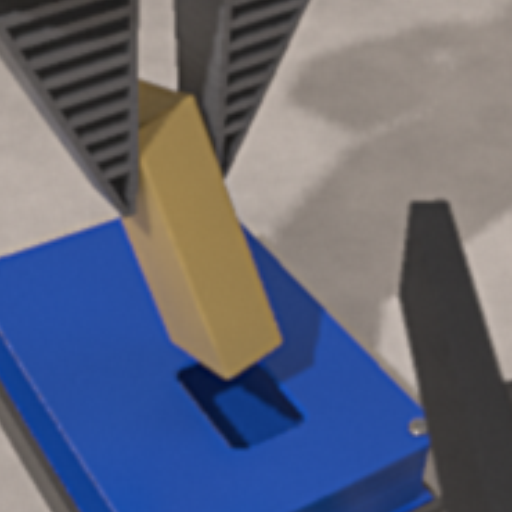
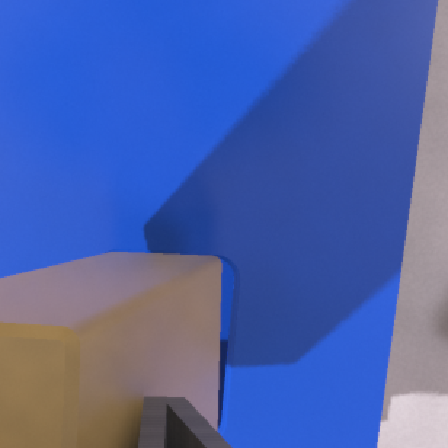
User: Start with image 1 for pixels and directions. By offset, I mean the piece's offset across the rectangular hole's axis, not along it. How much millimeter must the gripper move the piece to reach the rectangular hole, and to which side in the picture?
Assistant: 3.9 mm to the right
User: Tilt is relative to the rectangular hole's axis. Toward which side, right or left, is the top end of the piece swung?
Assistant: left
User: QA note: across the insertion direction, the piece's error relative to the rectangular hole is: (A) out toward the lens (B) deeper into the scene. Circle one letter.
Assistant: B
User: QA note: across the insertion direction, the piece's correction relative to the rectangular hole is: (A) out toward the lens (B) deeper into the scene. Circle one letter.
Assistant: A
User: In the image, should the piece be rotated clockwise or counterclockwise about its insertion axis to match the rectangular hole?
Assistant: clockwise
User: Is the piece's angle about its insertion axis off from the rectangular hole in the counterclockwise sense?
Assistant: Yes.
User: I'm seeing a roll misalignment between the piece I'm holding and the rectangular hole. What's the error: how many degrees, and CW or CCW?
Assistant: 4° CCW
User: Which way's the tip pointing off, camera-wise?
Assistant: Toward the camera.
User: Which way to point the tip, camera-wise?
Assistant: Away from the camera.
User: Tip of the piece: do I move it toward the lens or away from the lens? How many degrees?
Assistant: Away from the lens, 9°
